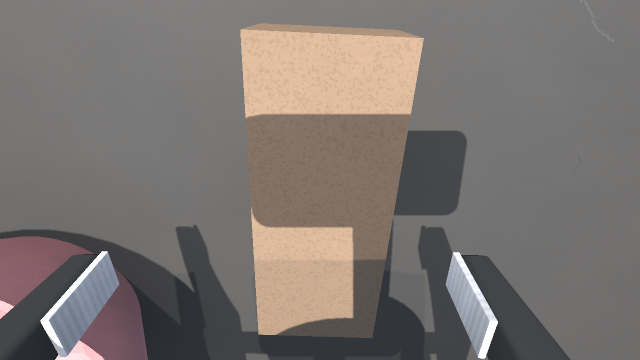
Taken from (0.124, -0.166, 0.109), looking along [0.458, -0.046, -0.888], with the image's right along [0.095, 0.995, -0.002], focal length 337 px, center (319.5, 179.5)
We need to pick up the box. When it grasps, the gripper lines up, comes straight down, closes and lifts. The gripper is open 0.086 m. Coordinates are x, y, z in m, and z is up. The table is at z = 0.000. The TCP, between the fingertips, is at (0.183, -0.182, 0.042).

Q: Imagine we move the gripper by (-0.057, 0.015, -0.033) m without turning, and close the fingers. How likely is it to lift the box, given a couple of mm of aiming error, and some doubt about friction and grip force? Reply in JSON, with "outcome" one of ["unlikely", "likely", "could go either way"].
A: {"outcome": "could go either way"}
